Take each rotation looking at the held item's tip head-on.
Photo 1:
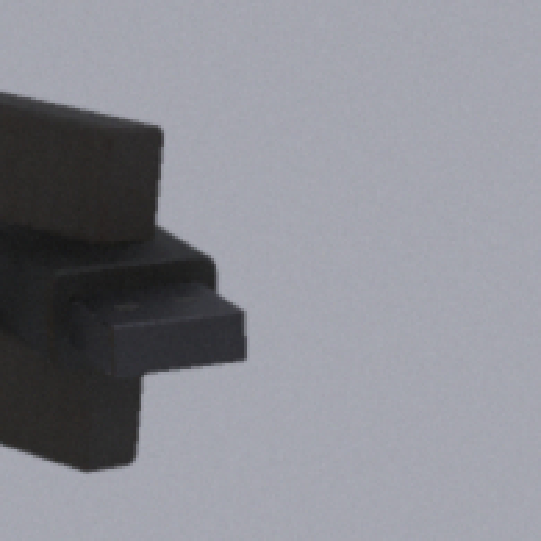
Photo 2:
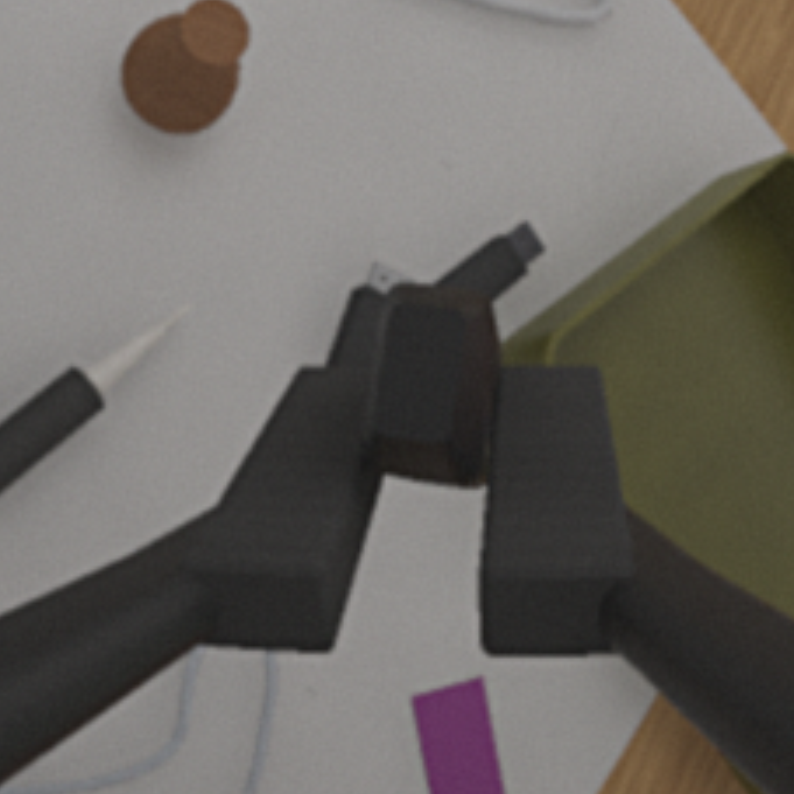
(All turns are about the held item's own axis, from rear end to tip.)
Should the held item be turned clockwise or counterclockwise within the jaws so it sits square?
Clockwise
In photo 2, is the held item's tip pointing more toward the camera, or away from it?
Away
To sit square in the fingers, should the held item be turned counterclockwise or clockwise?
Clockwise
